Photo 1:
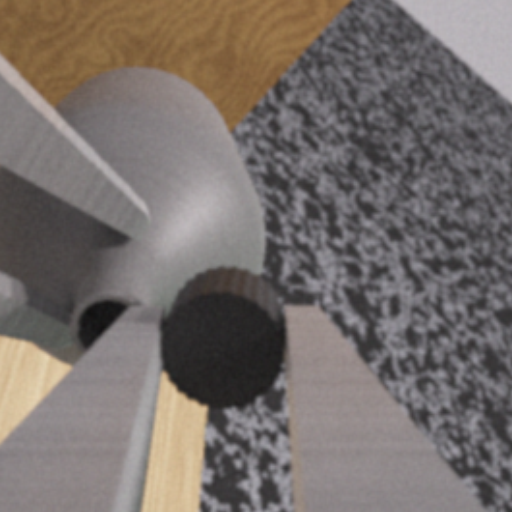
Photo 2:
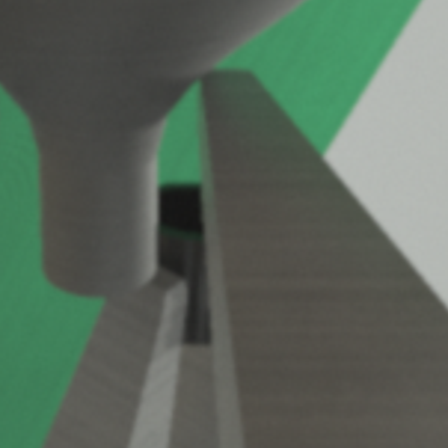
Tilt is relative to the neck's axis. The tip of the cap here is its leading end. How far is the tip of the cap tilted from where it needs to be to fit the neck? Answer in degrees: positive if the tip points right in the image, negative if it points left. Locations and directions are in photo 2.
+3°
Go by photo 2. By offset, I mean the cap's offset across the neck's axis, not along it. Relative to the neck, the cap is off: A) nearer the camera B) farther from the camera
B
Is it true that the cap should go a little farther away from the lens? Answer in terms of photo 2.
No
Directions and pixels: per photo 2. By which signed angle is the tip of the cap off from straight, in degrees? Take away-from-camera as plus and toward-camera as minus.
+7°
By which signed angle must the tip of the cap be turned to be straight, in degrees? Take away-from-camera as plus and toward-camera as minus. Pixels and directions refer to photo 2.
-7°
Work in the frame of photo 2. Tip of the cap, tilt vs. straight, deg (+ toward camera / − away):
-7°
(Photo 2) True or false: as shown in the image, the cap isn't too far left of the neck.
True
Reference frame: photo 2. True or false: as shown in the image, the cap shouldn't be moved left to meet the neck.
False
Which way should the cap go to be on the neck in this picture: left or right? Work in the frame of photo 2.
left
